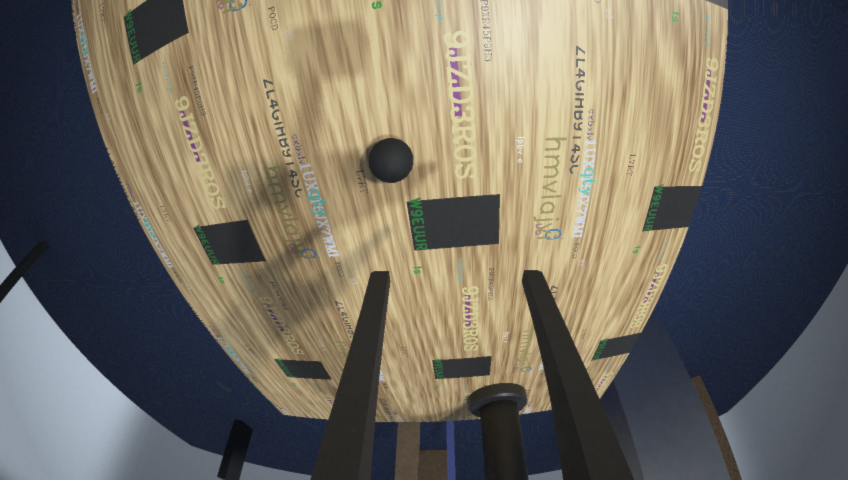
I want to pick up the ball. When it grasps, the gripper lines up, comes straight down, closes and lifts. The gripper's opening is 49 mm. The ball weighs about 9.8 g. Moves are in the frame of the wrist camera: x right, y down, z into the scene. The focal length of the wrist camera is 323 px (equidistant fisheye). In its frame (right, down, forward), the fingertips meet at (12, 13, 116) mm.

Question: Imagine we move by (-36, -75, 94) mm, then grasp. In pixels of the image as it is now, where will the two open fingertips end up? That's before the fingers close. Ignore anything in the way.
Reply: (352, 149) and (425, 147)

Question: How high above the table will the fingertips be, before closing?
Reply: 19 mm

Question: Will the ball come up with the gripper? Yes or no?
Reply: No
